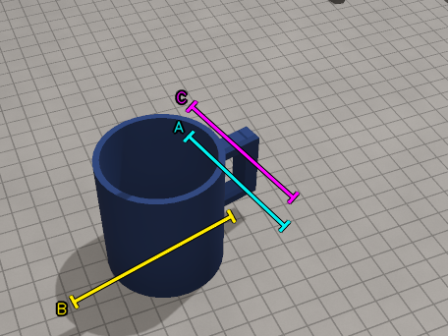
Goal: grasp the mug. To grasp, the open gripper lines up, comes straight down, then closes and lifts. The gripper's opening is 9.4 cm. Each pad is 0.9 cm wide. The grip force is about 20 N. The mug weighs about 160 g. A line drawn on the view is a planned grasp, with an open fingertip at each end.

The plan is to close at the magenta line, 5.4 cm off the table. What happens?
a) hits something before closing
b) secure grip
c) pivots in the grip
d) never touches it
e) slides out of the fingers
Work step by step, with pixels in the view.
Open fingertips: (191, 106) and (293, 197)
Way in: clear.
The fingers overlap it by 1.0 cm from their tips.
Width at the pads: 1.1 cm
Once gripped, the pads press on it head-on.
Weight: about 160 g
Center of mass: (172, 208), 4.6 cm horizontally from the middle of where it's gripped
The pads can hold that.
Answer: b
